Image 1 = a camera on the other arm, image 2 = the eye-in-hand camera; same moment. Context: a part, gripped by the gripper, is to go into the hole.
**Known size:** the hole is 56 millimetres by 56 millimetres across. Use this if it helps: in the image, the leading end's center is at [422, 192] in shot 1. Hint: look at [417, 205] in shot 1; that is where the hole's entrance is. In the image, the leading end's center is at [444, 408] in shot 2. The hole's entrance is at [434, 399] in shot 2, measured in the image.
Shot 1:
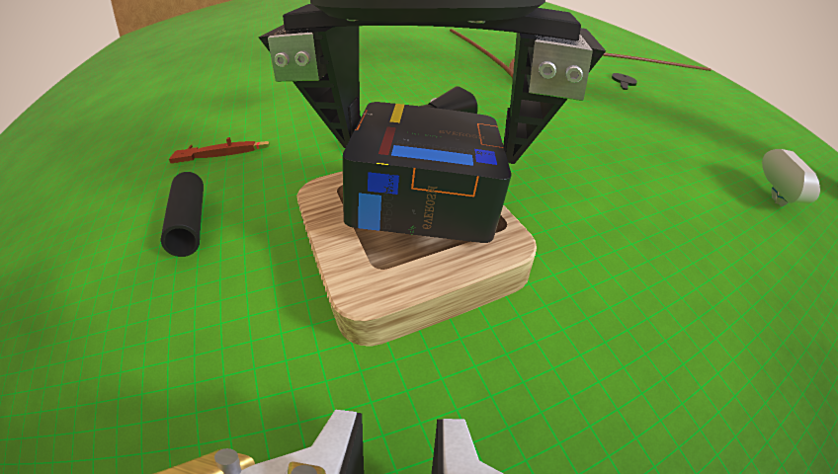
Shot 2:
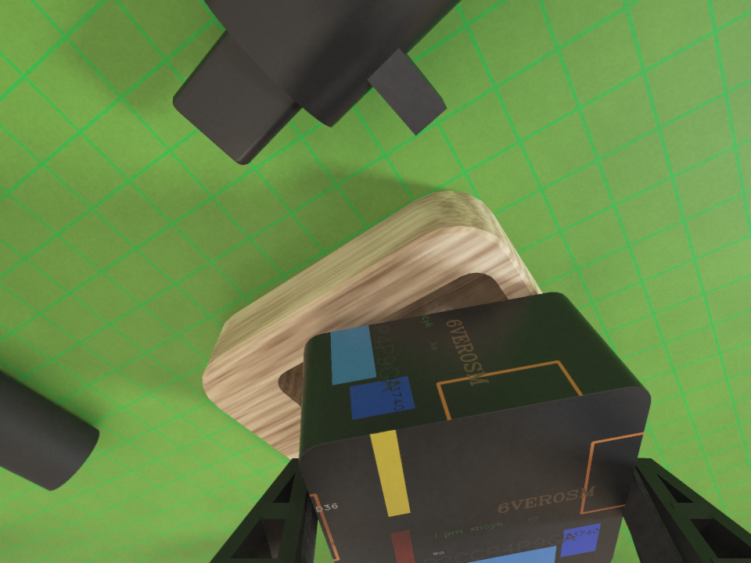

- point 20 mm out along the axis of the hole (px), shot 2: [444, 476]

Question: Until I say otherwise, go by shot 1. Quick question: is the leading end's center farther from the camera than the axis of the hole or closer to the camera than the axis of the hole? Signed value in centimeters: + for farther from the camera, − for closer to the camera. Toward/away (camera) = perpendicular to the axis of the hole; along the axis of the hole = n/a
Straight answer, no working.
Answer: 0.2

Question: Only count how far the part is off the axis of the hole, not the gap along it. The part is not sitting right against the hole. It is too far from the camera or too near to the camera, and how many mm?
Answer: Too far from the camera, by 2 mm.

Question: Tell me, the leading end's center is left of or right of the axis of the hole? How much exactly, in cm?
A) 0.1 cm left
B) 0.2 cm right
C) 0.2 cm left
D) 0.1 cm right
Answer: B

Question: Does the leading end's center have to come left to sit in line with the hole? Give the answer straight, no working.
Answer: yes
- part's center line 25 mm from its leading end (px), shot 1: [429, 137]

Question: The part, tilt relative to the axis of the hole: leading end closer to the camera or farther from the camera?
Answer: closer

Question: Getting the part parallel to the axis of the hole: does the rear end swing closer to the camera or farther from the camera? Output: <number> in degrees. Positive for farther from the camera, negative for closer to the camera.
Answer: -3
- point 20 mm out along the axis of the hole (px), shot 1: [416, 163]

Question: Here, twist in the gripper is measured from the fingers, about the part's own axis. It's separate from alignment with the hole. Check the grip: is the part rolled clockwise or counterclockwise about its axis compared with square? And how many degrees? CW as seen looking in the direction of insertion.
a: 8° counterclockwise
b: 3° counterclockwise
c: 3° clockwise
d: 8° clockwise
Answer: a
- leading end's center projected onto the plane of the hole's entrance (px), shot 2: [442, 392]

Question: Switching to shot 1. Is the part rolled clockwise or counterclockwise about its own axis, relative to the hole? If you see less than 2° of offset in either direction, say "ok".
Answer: clockwise
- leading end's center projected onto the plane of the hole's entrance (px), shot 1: [422, 202]

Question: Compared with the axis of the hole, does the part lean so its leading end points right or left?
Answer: left
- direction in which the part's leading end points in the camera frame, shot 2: [-0.11, -0.51, 0.85]
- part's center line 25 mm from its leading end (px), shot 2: [477, 511]
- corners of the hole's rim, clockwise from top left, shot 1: [334, 186], [446, 157], [512, 227], [374, 273]
